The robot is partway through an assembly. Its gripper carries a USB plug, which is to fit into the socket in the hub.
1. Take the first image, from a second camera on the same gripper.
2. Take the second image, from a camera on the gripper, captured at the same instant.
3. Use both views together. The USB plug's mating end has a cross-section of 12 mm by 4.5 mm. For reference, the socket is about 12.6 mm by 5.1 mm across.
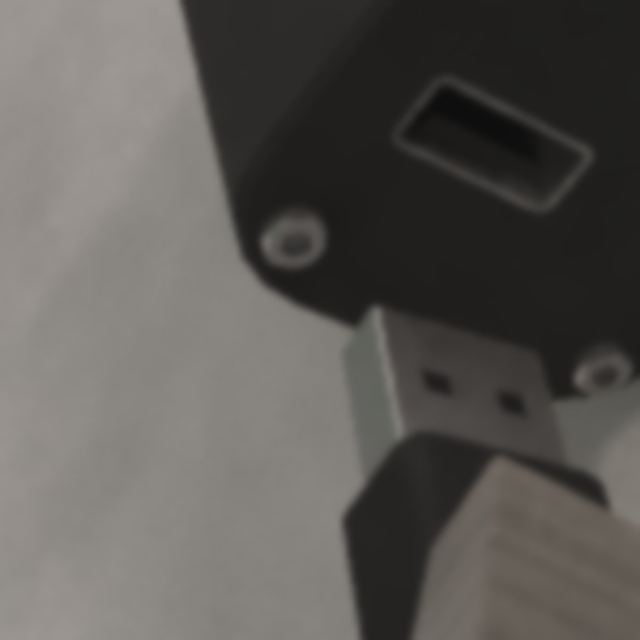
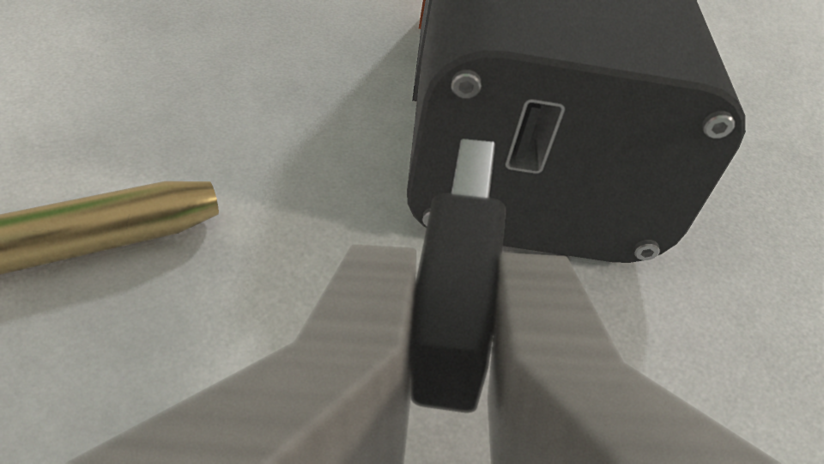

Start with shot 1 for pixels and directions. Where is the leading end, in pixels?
(441, 351)
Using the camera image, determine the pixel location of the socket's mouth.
(494, 146)
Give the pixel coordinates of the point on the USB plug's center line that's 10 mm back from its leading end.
(467, 471)
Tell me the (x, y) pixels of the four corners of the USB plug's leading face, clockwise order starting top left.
(374, 302), (540, 350), (503, 397), (338, 352)
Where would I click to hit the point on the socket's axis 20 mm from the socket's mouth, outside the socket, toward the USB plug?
(578, 343)
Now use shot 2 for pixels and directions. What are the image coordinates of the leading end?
(475, 174)
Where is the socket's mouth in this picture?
(533, 138)
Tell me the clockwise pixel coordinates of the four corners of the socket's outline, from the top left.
(528, 101), (562, 106), (539, 171), (507, 166)
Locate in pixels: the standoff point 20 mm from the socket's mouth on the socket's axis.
(541, 233)
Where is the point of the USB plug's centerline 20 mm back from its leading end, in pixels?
(459, 281)
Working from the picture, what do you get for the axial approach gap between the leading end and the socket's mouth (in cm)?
1.14
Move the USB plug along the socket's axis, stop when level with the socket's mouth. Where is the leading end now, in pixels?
(475, 124)
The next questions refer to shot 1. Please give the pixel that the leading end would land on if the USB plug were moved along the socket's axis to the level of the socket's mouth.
(403, 240)
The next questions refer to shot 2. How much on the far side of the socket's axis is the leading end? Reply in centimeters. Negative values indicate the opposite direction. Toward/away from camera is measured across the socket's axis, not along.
-0.32
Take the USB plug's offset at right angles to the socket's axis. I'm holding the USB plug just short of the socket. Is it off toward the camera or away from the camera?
It's off toward the camera.
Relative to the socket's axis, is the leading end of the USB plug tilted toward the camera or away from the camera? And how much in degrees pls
2 degrees away
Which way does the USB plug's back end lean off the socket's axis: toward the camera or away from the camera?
Toward
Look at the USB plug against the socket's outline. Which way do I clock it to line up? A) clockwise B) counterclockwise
A
